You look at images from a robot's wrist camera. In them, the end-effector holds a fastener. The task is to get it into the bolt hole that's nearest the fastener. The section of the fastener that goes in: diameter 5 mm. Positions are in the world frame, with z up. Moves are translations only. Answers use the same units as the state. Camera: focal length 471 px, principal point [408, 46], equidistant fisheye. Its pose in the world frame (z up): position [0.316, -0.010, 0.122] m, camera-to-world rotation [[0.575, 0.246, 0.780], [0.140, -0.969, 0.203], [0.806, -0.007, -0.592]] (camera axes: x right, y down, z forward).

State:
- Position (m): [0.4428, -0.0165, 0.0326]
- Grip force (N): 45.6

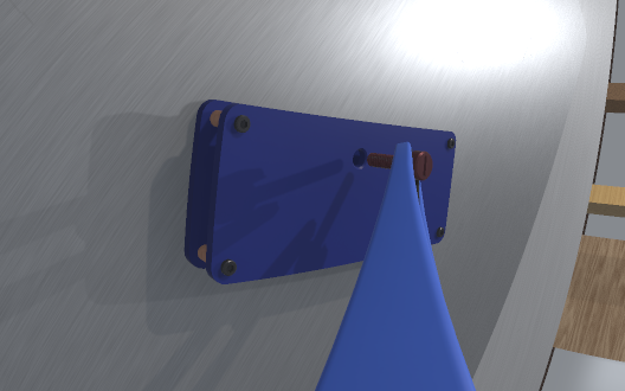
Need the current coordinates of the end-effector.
[0.4428, -0.0165, 0.0326]

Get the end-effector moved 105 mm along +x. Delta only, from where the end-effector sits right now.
[0.1050, 0.0000, 0.0000]
